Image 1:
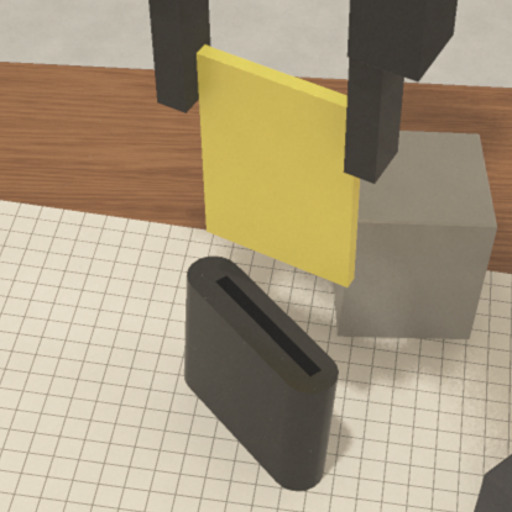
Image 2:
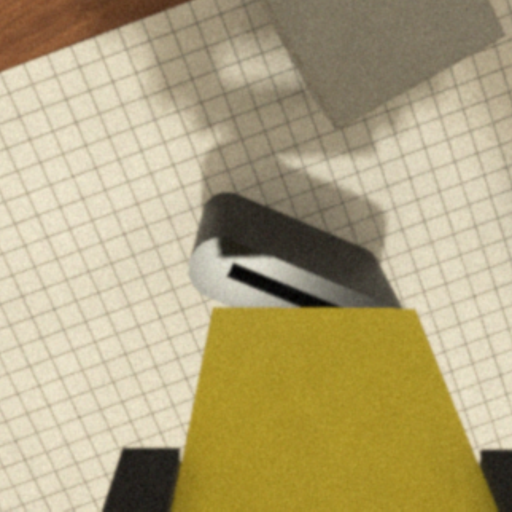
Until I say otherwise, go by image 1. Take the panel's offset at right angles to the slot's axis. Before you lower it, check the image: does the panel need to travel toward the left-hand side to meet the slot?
Yes
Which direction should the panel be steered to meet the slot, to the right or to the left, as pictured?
It should be steered to the left.
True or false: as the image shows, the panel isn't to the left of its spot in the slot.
True
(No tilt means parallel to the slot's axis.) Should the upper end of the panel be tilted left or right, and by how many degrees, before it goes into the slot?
Right, 4 degrees
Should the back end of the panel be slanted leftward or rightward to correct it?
It should be slanted rightward.
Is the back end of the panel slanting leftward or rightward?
It slants leftward.
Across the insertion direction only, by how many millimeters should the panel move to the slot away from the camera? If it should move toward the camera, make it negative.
-7.2 mm
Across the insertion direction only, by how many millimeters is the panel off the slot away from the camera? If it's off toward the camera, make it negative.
+7.2 mm
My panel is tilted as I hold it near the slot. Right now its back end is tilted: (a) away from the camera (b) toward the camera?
b
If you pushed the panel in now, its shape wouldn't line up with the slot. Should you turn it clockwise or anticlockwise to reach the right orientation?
Turn it clockwise.
